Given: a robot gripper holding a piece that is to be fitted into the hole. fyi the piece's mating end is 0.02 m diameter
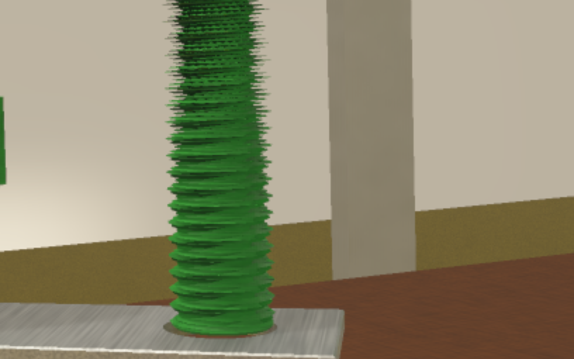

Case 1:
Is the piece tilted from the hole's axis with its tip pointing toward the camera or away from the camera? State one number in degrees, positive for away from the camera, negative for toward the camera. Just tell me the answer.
0.0

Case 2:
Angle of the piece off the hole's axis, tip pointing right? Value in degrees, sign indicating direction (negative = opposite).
-0.3

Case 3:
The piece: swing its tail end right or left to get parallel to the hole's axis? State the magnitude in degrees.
Left, 0.3°

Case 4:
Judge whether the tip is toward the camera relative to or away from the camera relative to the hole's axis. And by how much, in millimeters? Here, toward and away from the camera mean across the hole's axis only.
Toward, 0.2 mm

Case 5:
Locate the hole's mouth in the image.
(219, 326)

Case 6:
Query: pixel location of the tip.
(222, 325)

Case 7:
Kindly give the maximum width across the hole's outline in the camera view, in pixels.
114 px

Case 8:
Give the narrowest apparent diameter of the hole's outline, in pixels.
23 px

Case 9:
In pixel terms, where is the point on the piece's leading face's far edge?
(222, 316)

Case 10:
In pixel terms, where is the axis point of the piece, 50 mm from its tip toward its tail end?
(216, 64)

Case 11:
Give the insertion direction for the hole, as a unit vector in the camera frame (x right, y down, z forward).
[0.04, 1.00, 0.07]

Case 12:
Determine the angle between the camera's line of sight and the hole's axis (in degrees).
78.2°

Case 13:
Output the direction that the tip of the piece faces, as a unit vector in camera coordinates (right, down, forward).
[0.04, 1.00, 0.07]

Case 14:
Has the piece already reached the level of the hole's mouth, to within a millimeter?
Yes

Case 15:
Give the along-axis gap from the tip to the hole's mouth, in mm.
0.2 mm

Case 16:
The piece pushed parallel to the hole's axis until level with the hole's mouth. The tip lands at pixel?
(222, 326)

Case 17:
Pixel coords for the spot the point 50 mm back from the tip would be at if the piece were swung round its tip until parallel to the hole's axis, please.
(215, 64)
